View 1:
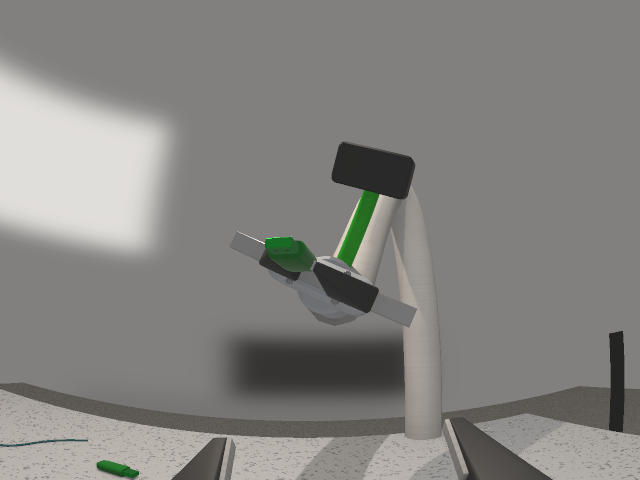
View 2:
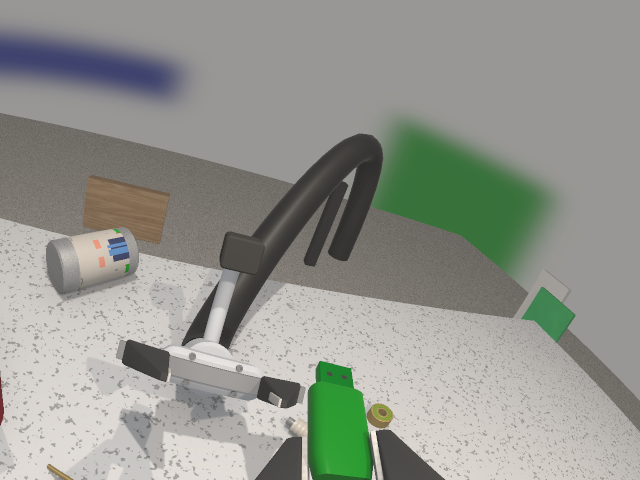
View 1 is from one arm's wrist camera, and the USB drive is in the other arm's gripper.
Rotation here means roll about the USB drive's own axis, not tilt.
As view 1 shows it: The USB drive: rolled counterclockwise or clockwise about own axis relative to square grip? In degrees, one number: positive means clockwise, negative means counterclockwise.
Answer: -25
